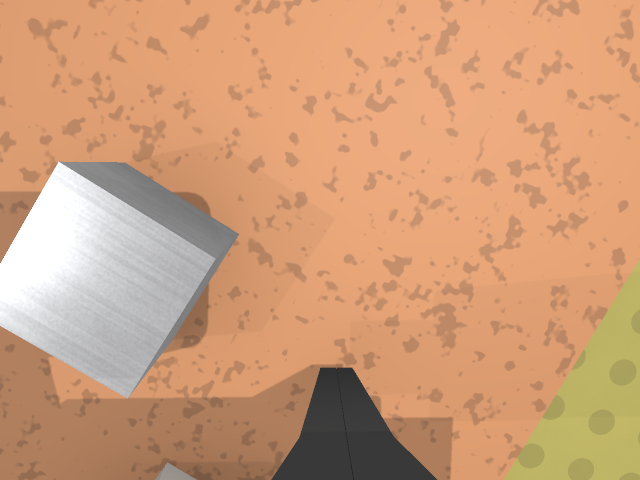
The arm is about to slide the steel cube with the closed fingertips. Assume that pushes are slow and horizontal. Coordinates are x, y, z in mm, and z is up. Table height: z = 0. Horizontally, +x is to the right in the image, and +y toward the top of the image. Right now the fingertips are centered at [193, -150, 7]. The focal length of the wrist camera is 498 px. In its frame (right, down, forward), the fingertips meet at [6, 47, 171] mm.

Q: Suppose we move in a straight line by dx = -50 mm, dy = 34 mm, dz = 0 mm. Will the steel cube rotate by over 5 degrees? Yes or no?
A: No
